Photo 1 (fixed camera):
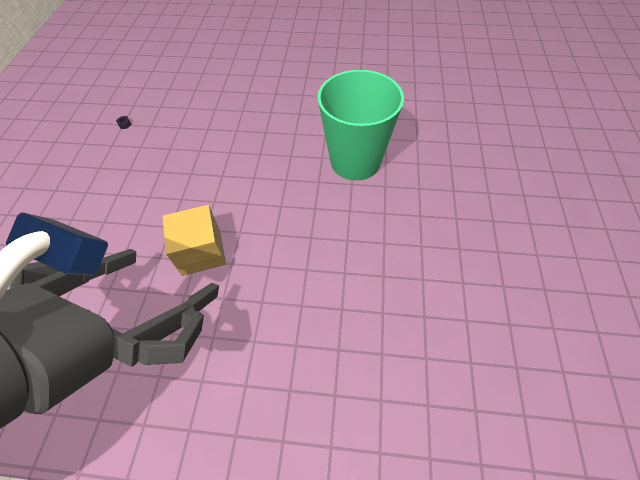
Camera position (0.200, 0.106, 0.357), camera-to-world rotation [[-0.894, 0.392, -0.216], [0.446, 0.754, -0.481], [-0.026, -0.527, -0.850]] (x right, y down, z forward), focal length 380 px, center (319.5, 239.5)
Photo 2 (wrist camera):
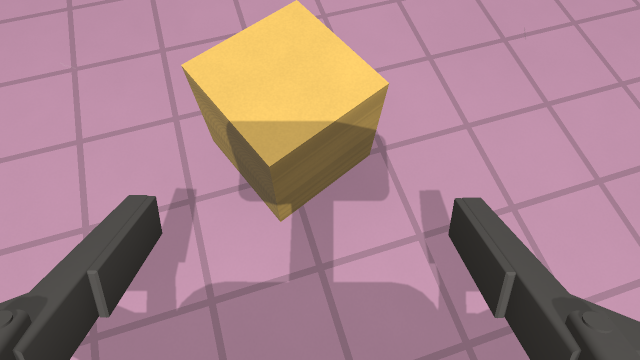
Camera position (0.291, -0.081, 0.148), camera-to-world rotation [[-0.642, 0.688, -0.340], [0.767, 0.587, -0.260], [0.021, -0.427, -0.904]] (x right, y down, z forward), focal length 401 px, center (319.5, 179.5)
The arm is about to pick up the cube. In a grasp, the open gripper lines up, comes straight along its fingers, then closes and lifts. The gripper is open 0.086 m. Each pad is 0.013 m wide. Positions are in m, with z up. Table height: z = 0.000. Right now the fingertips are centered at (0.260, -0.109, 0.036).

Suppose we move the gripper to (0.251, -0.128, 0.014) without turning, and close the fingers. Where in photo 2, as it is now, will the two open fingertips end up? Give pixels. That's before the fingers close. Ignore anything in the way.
(163, 185) and (399, 186)

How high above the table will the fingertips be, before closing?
0.014 m

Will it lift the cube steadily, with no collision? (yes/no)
no
